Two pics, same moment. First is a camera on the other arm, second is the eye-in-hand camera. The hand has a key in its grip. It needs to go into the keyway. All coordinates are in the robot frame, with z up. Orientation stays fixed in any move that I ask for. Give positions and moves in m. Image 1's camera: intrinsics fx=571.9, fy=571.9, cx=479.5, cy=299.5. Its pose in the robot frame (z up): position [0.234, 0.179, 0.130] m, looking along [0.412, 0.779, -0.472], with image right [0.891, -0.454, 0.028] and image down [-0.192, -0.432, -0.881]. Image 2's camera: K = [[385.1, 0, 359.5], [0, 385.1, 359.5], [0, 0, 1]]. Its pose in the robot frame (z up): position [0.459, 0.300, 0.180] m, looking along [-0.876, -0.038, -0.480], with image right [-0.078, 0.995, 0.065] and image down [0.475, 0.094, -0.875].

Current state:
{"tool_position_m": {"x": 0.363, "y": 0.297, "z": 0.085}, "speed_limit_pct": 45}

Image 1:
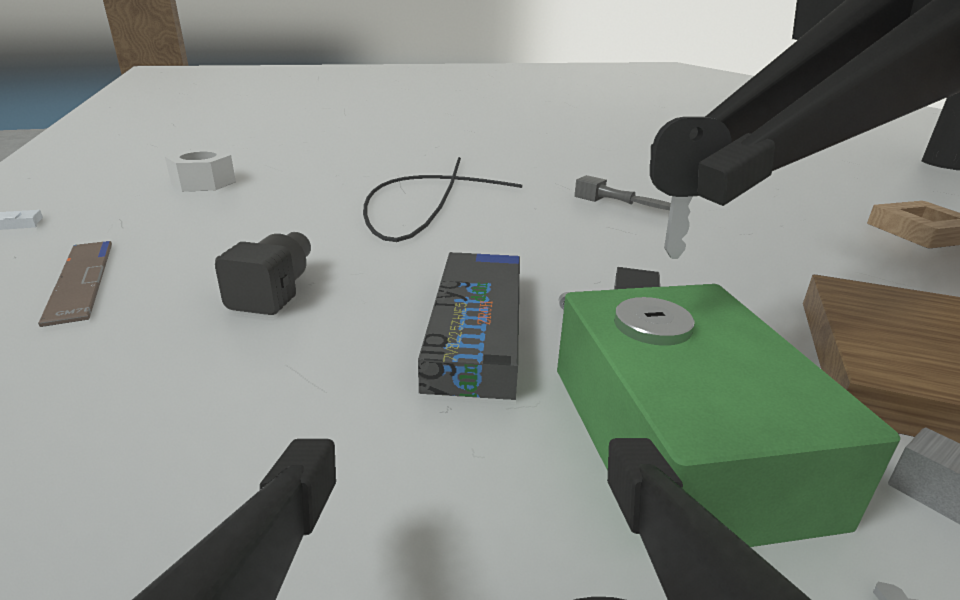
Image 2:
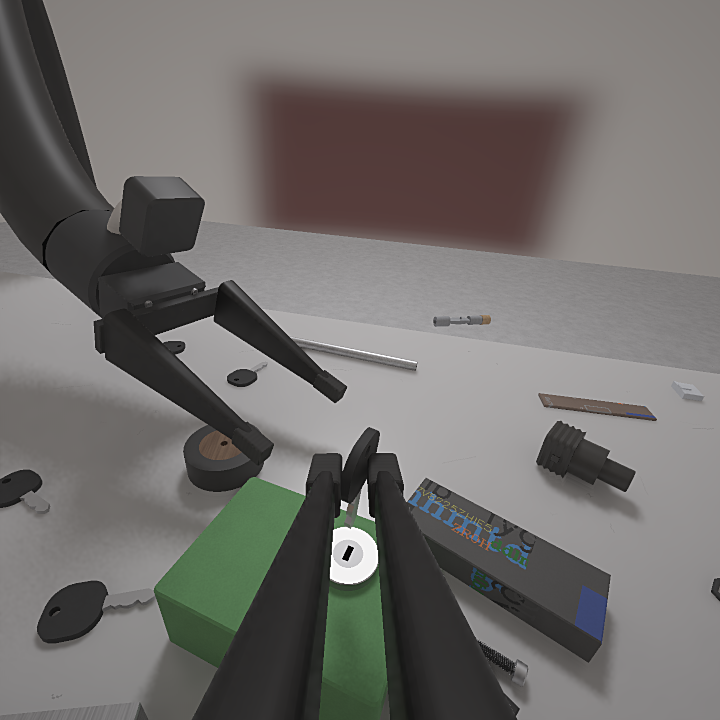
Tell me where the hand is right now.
{"x": 0.363, "y": 0.297, "z": 0.085}
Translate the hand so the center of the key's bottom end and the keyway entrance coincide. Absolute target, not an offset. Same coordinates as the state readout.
{"x": 0.360, "y": 0.297, "z": 0.065}
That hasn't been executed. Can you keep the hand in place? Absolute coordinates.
{"x": 0.363, "y": 0.297, "z": 0.085}
